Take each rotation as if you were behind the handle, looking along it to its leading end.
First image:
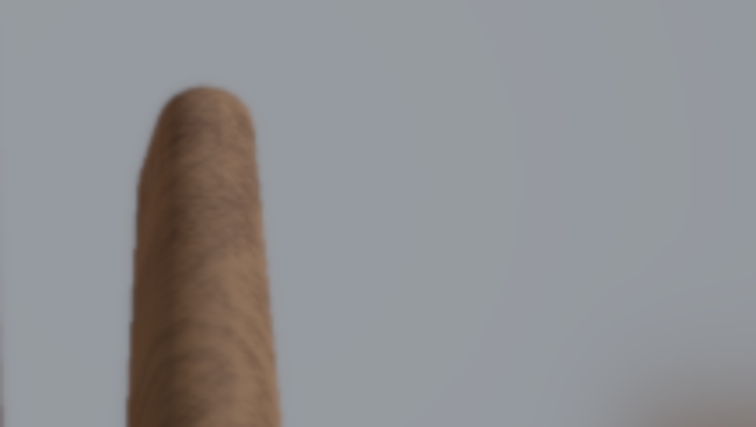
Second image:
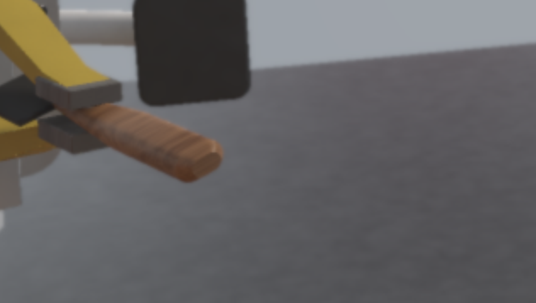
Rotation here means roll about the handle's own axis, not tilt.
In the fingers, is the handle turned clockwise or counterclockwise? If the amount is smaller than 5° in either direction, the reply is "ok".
clockwise
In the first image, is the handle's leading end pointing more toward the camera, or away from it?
away
